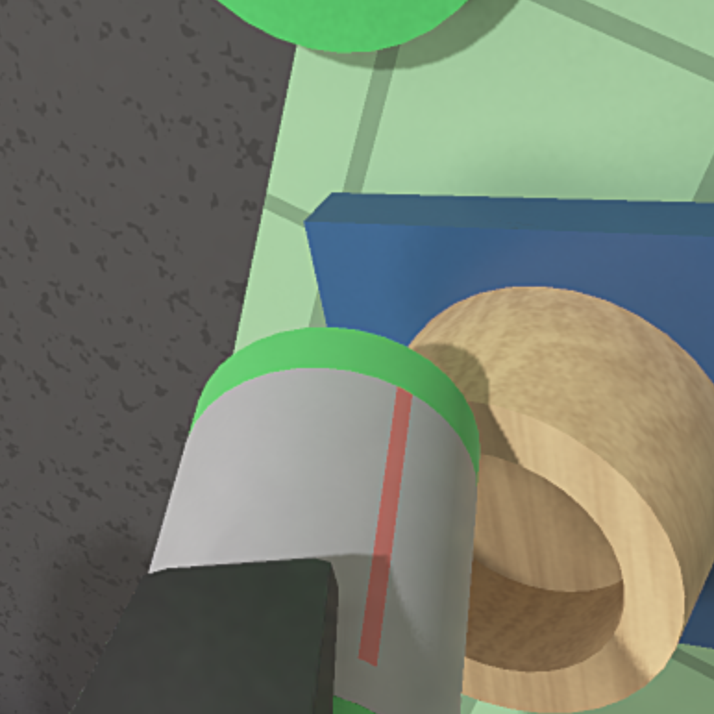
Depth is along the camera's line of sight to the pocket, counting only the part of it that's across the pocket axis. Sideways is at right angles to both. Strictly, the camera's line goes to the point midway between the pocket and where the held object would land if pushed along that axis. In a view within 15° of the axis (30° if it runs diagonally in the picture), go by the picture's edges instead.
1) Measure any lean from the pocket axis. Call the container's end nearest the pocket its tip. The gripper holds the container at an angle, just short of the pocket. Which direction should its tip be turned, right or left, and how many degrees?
Right, 18 degrees
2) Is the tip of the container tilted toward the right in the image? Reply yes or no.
no
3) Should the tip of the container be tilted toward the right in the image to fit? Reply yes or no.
yes
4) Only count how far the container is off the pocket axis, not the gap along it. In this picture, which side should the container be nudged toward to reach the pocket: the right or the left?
It should be nudged toward the right.
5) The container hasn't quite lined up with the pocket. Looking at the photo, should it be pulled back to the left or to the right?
It should be pulled back to the right.
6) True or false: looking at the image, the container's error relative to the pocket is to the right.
False
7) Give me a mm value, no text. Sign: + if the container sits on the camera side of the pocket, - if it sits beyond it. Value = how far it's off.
9.3
